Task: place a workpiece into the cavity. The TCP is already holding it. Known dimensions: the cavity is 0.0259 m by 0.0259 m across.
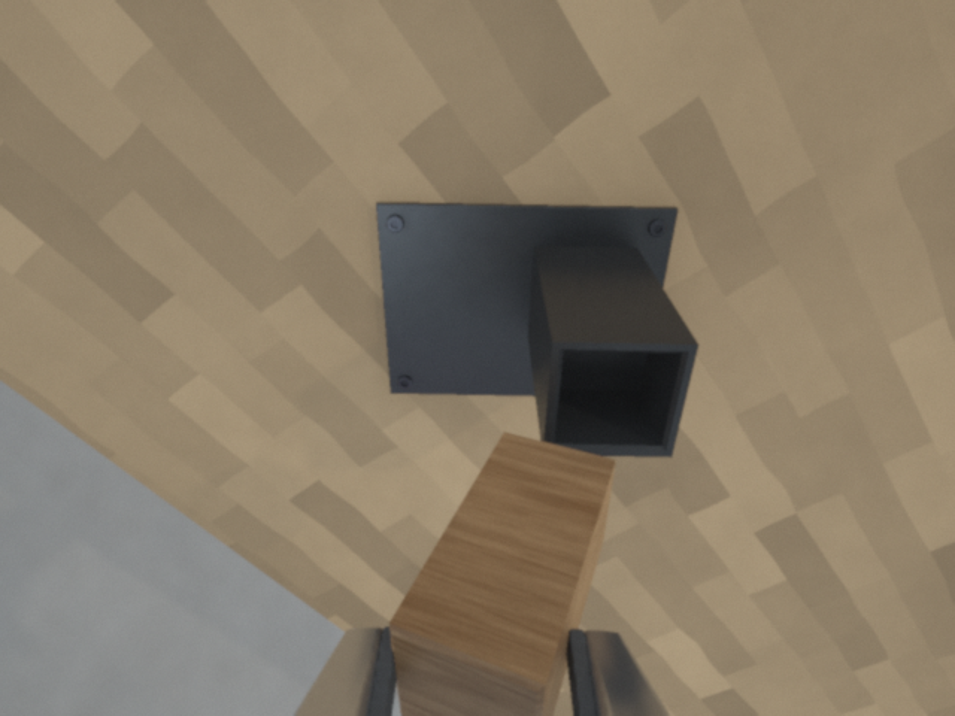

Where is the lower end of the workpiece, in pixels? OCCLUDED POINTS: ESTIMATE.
(555, 485)
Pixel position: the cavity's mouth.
(615, 403)
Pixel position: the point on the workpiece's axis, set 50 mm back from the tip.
(470, 685)
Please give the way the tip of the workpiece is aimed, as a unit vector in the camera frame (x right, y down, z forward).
[0.38, -0.47, 0.79]
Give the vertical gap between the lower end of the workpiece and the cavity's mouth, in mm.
9 mm
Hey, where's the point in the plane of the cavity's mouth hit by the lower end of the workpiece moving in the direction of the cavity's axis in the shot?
(551, 460)
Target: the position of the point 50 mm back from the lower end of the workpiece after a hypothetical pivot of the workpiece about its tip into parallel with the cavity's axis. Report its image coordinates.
(587, 709)
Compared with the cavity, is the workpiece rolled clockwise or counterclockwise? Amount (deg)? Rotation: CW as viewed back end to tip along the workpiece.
Counterclockwise, 1 degree
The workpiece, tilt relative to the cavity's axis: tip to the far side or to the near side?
Far side
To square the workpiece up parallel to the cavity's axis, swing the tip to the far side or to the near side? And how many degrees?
Near side, 6 degrees
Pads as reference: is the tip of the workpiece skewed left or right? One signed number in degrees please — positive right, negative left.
22
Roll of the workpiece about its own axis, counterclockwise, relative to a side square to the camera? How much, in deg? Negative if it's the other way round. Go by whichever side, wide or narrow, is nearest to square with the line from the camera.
13
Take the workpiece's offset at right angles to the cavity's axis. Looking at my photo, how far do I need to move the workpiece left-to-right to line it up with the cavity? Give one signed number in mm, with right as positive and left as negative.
+17 mm
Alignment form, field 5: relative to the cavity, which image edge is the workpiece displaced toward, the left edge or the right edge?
Left edge
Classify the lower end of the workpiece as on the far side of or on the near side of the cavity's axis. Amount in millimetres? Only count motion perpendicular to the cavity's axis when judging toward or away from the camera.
Far side, 13 mm
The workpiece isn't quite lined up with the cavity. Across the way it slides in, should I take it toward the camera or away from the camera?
toward
